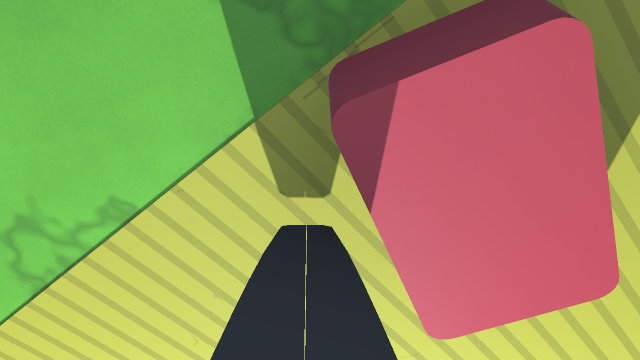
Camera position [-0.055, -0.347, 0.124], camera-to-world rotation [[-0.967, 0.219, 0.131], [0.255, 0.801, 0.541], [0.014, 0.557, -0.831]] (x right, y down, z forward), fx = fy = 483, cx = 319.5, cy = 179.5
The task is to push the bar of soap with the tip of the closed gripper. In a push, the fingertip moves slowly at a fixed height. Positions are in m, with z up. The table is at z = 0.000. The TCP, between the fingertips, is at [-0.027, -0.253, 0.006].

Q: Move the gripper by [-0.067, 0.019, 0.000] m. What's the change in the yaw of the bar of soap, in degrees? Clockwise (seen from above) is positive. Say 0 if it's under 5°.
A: -46
